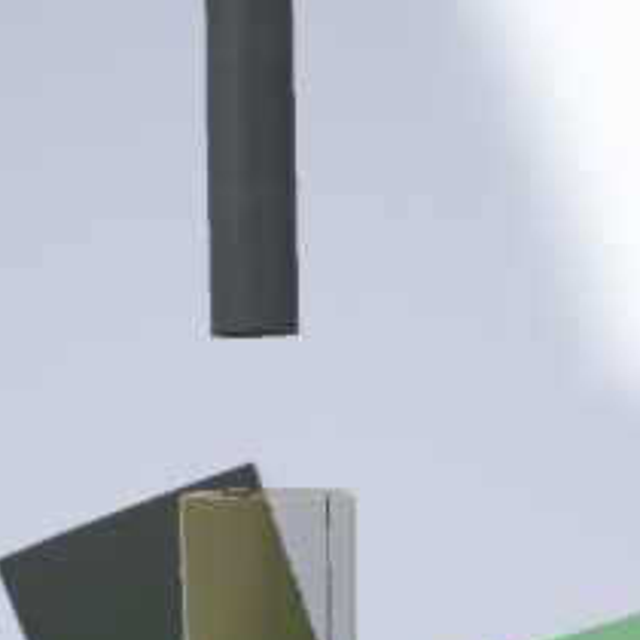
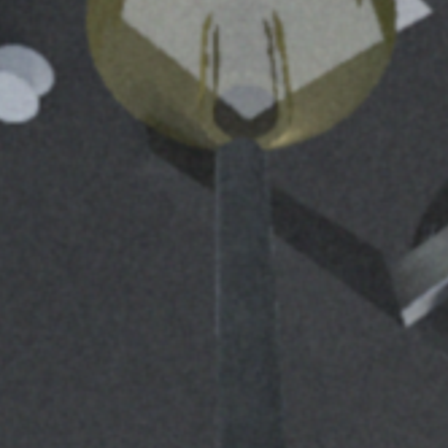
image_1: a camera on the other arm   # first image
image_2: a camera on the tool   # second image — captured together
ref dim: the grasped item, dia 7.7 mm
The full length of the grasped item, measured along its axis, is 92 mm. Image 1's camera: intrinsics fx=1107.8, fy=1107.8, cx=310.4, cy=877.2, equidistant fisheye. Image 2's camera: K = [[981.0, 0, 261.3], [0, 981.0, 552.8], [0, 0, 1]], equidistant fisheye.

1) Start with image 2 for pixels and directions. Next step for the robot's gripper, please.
It's lined up and straight, so push it straight in.
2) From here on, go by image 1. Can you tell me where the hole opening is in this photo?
(266, 492)
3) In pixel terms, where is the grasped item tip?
(254, 334)
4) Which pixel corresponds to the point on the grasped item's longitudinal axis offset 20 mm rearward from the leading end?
(250, 120)
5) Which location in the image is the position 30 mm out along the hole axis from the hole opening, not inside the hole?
(261, 162)
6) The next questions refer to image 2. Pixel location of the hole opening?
(246, 113)
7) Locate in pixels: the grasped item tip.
(241, 159)
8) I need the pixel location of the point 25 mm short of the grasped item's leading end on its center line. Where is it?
(245, 259)
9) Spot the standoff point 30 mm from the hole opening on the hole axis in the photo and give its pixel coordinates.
(250, 217)
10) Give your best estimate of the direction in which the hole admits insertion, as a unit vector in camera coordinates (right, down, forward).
[-0.03, -0.82, 0.57]
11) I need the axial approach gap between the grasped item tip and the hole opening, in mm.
14.2 mm
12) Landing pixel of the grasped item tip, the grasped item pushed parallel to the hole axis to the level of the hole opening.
(240, 113)
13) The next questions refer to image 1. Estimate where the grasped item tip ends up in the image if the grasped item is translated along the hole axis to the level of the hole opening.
(258, 492)
